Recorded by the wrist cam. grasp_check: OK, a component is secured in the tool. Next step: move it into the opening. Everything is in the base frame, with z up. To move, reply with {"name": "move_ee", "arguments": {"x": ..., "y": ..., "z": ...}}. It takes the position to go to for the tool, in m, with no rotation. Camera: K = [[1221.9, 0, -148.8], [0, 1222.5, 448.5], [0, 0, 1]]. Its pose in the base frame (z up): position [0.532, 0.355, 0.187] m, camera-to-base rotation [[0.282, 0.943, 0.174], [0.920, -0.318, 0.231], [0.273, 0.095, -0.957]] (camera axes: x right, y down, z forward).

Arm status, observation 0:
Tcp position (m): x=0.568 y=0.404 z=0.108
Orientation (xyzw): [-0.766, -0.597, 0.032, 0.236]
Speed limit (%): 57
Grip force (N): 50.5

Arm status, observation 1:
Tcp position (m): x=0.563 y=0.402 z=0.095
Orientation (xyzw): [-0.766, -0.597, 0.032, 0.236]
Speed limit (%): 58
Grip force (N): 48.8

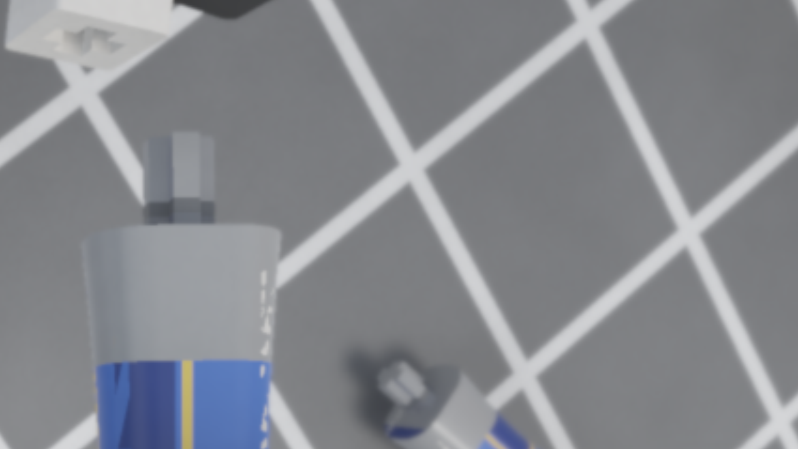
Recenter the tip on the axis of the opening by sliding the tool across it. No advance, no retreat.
{"name": "move_ee", "arguments": {"x": 0.557, "y": 0.390, "z": 0.104}}
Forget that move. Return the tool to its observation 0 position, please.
{"name": "move_ee", "arguments": {"x": 0.568, "y": 0.404, "z": 0.108}}
